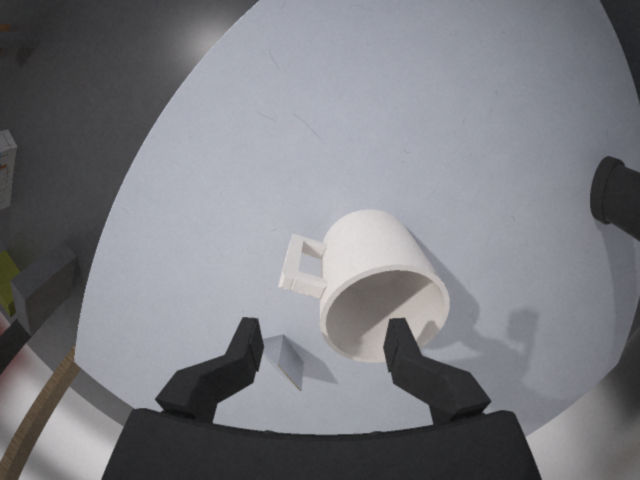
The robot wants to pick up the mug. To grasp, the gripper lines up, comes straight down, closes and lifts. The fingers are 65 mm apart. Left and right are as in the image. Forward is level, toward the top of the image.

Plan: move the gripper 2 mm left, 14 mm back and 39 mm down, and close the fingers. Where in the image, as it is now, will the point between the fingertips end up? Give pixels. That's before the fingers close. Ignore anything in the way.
(320, 307)

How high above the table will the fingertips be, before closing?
70 mm

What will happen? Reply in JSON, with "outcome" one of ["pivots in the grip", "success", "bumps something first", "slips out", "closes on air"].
{"outcome": "success"}
